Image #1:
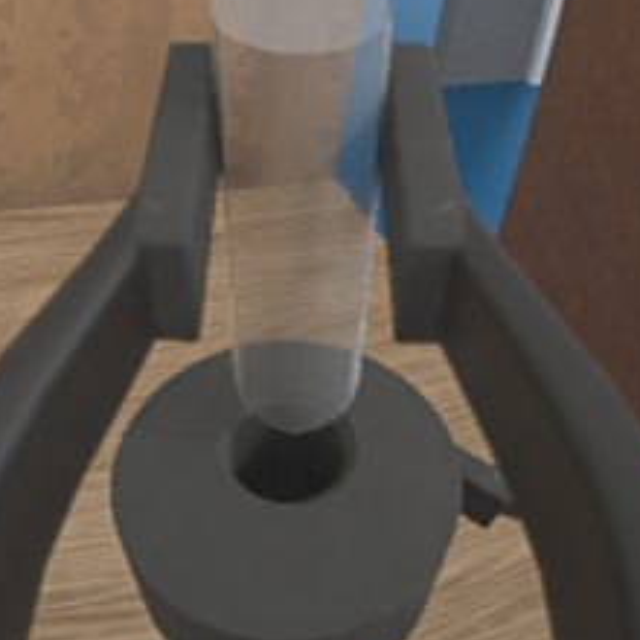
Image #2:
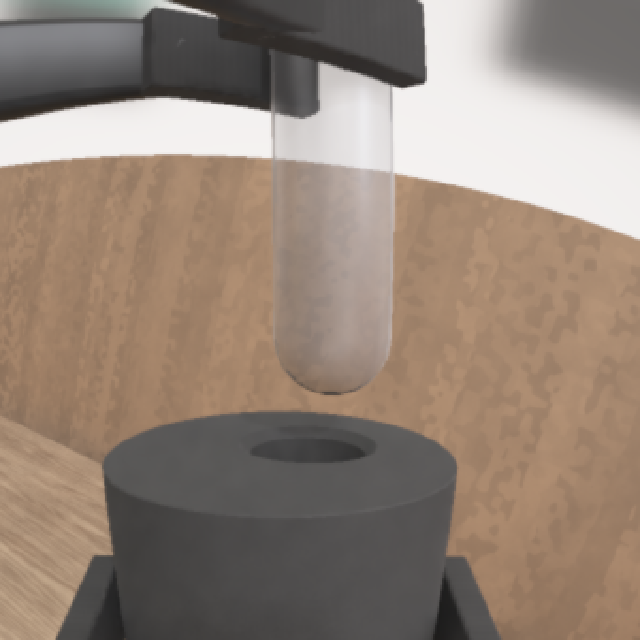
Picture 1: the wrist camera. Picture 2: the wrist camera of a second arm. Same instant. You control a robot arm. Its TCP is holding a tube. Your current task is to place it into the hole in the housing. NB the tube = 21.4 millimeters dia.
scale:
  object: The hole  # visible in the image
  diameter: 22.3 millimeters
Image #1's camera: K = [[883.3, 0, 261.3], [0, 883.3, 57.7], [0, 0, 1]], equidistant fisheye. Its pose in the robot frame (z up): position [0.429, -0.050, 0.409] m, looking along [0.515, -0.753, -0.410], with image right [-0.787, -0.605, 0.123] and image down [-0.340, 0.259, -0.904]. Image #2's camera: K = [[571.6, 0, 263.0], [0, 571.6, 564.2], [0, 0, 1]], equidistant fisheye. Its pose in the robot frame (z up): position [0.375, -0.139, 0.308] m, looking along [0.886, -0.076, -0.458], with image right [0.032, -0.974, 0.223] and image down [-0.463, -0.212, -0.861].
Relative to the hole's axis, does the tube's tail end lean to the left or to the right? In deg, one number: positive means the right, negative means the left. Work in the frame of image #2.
0.0

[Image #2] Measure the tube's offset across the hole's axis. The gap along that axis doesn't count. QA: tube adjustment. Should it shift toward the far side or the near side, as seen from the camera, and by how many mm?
Near side, 1.3 mm

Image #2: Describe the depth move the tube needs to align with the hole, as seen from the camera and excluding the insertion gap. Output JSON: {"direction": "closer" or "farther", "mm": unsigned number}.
{"direction": "closer", "mm": 1.3}
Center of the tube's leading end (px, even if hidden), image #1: (296, 402)
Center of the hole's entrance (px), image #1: (287, 446)
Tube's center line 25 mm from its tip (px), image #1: (297, 319)
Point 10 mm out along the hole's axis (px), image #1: (287, 419)
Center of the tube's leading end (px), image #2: (330, 393)
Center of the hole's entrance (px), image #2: (308, 442)
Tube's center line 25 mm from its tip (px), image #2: (332, 260)
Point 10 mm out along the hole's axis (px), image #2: (308, 390)
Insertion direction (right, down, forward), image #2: [0.01, 0.89, 0.46]
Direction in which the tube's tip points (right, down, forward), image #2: [0.01, 0.89, 0.46]
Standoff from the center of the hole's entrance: 9.4 mm
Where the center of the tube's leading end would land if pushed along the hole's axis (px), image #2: (329, 441)
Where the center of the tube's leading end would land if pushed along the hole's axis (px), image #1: (295, 429)
